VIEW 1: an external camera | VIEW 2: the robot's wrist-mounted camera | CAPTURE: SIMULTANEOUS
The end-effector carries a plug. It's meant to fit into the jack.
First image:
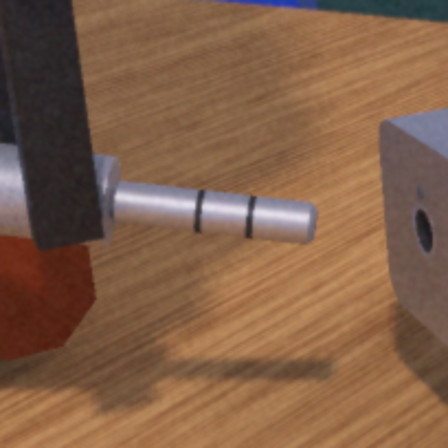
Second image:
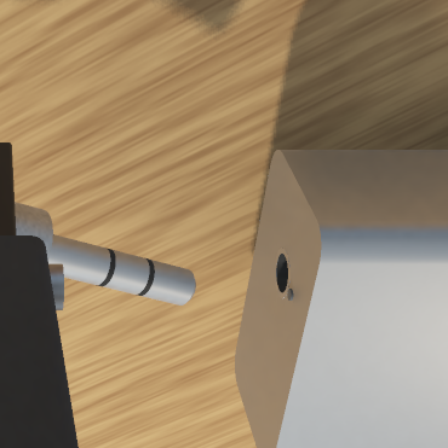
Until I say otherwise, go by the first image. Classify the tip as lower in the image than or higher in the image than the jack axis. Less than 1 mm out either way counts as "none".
higher
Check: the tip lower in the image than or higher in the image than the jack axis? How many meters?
higher, 0.0042 m
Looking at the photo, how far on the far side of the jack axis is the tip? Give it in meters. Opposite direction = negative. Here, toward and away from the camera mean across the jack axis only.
-0.0016
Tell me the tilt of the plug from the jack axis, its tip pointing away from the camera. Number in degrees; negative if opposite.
-19
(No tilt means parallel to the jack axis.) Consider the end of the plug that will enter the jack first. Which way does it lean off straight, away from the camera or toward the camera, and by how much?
Toward the camera, 19°
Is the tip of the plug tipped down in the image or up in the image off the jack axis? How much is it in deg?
down, 18 deg
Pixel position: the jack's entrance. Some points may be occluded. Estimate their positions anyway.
(424, 230)
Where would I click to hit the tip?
(315, 224)
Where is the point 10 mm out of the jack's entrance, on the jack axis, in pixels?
(363, 243)
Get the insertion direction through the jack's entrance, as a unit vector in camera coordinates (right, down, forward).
[0.90, -0.19, 0.39]
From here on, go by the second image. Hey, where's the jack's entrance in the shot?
(282, 273)
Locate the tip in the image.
(188, 288)
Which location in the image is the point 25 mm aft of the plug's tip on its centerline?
(60, 256)
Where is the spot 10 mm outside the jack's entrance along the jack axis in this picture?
(225, 273)
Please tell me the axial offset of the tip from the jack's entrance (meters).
0.0172 m
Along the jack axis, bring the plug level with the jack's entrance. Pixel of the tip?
(288, 288)
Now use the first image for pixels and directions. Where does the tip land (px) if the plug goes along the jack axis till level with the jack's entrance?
(422, 203)
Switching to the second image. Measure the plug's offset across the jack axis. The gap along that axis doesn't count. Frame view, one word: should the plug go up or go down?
up
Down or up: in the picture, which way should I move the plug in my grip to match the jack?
up
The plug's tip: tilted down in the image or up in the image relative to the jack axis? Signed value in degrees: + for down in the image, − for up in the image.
12
